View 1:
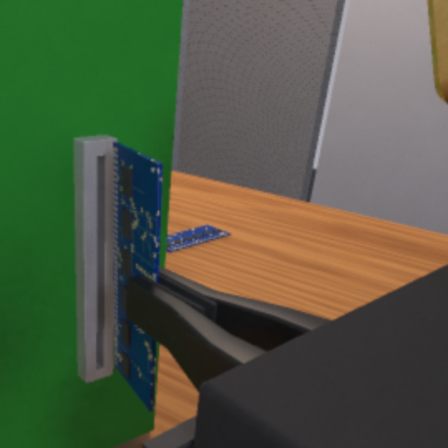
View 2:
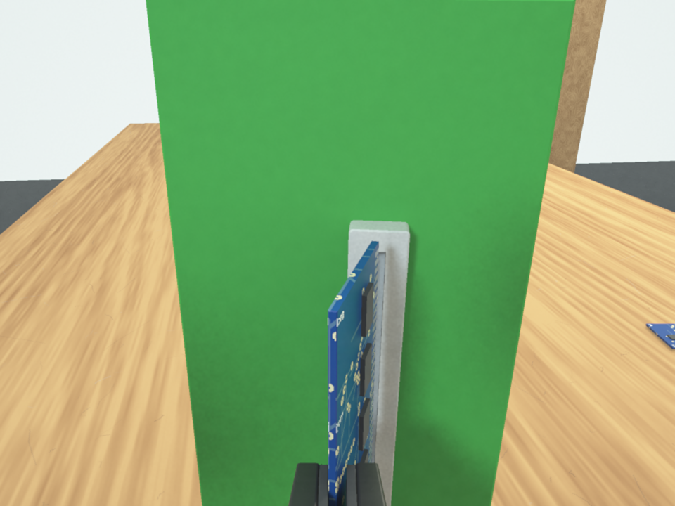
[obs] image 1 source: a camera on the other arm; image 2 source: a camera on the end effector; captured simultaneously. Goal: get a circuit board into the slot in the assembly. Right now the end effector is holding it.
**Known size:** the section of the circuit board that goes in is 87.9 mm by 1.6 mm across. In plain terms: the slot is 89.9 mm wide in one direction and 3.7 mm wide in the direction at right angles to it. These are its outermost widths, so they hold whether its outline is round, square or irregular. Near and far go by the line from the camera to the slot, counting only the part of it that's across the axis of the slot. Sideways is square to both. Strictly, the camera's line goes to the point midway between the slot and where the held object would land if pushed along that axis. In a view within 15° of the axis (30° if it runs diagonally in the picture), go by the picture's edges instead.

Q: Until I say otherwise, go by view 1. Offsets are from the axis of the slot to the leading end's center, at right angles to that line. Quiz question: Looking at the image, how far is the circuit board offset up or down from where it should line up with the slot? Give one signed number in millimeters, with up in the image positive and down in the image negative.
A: +5.7 mm
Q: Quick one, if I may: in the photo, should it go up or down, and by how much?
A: Down, 5.7 mm
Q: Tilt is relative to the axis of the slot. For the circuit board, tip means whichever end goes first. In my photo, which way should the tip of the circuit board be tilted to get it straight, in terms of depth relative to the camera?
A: Toward the camera
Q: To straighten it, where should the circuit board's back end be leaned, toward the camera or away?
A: It should be leaned away from the camera.
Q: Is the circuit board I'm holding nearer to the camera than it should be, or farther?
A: It's nearer than it should be.
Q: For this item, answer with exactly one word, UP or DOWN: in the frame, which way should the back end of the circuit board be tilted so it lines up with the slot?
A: UP
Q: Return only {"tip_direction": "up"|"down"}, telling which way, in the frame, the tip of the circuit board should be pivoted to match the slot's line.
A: {"tip_direction": "down"}
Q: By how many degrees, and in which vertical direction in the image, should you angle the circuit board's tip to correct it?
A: 6° down
